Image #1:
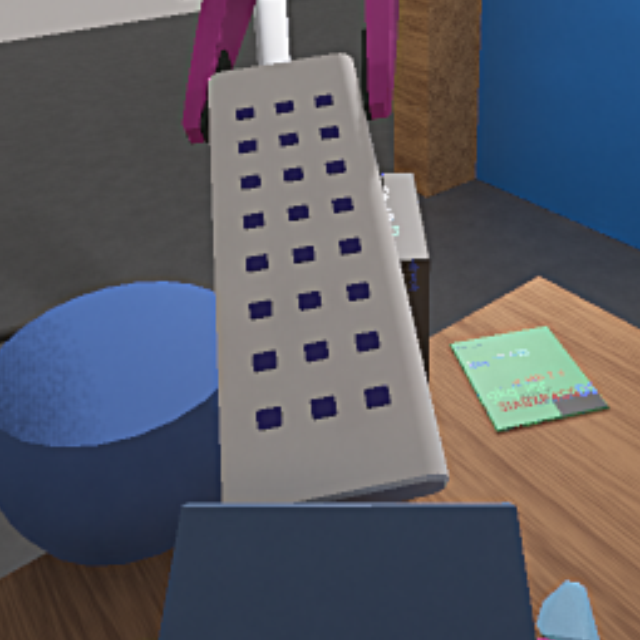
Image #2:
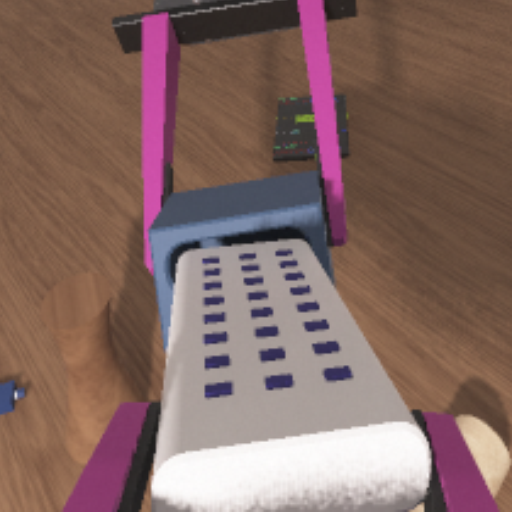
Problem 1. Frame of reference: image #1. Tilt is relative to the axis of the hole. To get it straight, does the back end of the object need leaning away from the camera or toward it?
Away from the camera
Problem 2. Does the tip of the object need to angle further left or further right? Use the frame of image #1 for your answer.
Further left
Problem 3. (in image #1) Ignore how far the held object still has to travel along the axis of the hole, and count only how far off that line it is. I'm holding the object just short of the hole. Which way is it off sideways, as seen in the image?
Left.
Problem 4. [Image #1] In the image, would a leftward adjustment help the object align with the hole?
No
